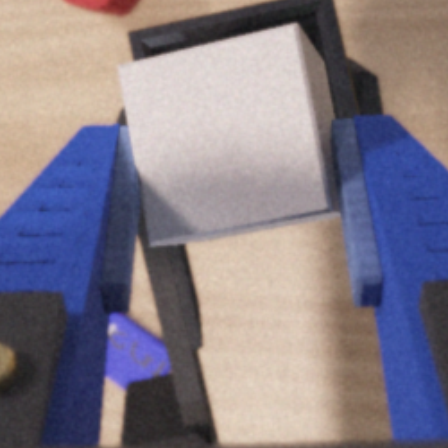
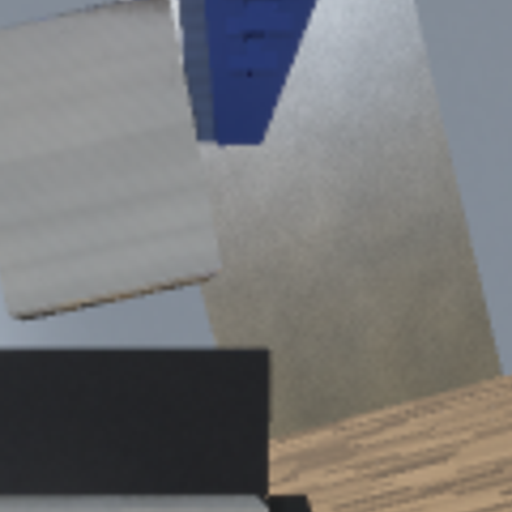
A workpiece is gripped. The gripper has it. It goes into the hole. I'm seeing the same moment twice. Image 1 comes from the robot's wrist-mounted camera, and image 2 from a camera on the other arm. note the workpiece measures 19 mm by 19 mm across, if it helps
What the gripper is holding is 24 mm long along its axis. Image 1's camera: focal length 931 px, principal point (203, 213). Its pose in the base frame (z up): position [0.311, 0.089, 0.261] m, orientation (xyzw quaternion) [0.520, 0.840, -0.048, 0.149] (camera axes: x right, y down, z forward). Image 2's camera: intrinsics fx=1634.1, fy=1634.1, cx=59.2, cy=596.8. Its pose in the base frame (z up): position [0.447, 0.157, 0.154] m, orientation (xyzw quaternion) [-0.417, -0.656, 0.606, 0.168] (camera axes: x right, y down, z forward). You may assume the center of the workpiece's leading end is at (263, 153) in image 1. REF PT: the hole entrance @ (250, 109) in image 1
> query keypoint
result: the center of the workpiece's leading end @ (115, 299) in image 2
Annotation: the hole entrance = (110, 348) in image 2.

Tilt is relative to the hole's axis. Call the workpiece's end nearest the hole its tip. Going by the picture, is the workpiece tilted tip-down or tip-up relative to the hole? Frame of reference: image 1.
tip-up
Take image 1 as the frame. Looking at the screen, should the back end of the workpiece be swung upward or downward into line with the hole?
upward
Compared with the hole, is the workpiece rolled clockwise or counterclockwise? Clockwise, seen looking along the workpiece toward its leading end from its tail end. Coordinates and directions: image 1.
clockwise
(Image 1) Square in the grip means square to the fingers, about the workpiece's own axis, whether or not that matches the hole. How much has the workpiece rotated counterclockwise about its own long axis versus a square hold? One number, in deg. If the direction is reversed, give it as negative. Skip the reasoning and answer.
9
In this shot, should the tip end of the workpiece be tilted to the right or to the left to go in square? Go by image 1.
It should be tilted to the left.
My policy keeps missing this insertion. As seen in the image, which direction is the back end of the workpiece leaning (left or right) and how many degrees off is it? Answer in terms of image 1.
Left, 12 degrees
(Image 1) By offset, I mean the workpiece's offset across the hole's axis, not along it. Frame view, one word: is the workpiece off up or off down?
down
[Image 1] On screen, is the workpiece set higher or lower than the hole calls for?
lower
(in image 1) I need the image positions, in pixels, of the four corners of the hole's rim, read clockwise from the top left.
(149, 45), (316, 9), (353, 175), (184, 211)
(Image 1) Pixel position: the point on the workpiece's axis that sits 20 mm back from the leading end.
(230, 139)
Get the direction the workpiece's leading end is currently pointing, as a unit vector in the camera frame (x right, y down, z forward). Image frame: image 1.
[0.24, 0.01, 0.97]
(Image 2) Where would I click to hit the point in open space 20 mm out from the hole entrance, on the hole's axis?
(110, 135)
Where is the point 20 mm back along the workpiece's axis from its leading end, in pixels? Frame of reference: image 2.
(70, 80)
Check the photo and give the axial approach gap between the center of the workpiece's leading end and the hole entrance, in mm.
4.4 mm
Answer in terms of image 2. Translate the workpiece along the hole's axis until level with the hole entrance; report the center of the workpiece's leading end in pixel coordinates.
(115, 347)
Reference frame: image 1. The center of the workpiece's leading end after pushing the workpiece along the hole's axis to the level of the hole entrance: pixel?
(263, 158)
